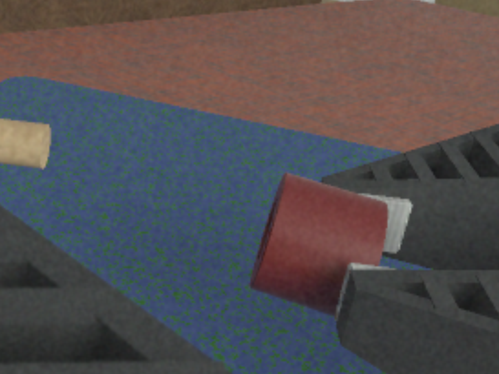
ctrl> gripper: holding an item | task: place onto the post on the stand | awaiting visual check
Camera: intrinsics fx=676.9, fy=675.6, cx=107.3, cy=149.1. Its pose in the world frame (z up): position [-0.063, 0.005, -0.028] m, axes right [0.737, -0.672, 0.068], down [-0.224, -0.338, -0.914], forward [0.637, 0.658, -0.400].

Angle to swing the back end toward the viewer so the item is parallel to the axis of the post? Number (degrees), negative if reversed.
-6
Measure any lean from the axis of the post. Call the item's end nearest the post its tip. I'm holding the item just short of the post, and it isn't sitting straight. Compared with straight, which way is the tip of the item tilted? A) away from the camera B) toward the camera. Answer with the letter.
A
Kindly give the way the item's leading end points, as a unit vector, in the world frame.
[-0.50, 0.86, 0.12]
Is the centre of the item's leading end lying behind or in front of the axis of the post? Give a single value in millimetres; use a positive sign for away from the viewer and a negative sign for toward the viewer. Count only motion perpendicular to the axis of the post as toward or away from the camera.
-0.7
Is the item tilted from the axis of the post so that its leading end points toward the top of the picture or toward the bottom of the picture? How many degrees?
up, 10 deg
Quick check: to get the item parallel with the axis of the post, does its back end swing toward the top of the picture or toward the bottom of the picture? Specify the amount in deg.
up, 10 deg
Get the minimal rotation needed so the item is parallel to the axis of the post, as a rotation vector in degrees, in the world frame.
[-5, -4, 9]
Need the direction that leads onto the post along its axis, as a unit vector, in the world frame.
[-0.64, 0.77, 0.00]
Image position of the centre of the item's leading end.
(266, 229)
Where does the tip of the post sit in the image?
(45, 146)
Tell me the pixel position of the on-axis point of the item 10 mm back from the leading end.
(321, 247)
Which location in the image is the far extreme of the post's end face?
(49, 147)
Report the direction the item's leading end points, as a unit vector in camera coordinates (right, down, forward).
[-0.94, -0.29, 0.20]
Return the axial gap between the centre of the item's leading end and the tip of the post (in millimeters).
43.2 mm
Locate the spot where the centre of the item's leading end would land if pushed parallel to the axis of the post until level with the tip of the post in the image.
(37, 200)
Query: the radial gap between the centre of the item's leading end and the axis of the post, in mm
10.5 mm
